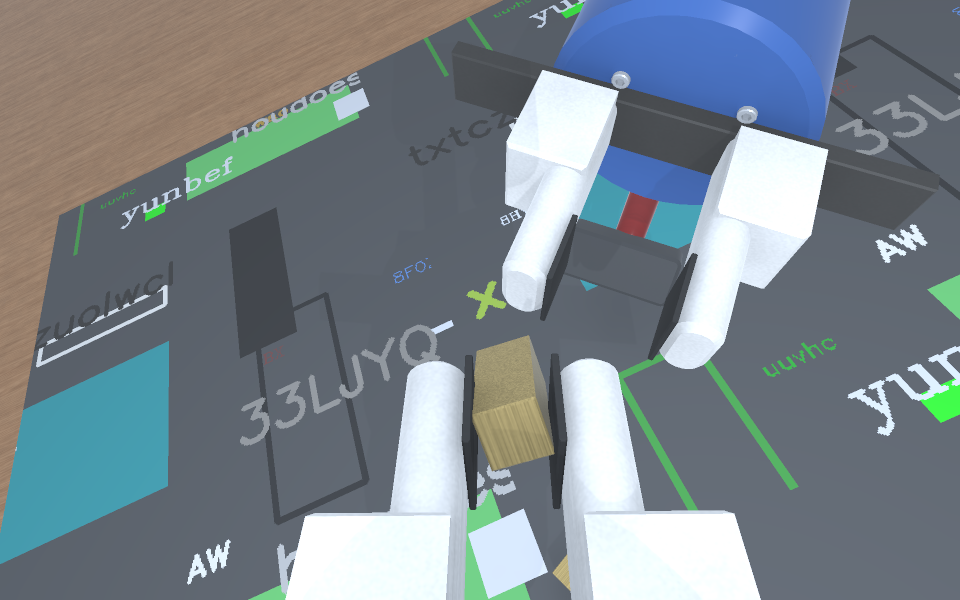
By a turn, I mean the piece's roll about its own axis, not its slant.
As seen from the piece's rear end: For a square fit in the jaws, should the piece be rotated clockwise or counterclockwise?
Clockwise
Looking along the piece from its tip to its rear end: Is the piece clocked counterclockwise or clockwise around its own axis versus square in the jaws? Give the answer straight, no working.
Clockwise
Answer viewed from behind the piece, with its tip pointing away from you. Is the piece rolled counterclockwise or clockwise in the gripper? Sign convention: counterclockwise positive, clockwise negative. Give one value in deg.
17
